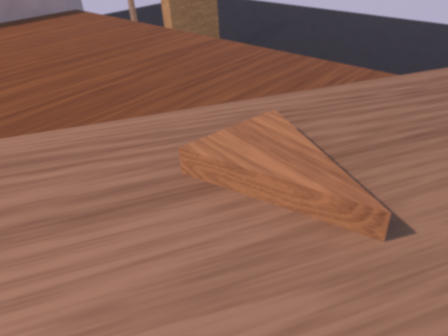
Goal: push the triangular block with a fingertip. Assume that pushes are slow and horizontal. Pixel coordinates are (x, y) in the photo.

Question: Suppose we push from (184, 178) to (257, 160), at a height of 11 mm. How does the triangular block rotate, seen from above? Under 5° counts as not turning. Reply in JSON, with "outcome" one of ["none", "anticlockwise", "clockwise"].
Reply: {"outcome": "clockwise"}
